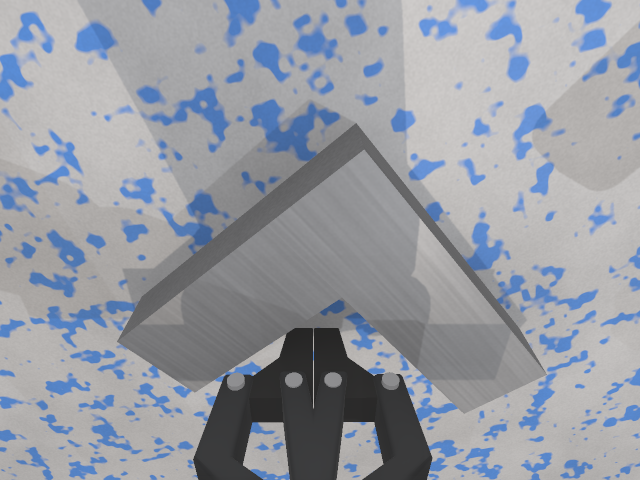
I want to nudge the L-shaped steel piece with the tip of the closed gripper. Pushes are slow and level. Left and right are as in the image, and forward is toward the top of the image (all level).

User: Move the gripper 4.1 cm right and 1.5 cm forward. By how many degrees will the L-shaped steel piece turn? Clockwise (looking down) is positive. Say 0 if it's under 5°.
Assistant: -29

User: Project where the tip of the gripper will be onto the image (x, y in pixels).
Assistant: (451, 300)

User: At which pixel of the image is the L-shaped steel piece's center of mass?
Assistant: (345, 290)

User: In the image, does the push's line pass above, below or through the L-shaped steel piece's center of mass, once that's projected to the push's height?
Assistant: Below it

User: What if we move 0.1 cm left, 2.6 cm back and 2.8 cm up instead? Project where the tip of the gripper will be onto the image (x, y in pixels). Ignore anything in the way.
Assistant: (312, 473)

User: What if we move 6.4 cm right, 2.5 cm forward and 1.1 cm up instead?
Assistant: (554, 298)
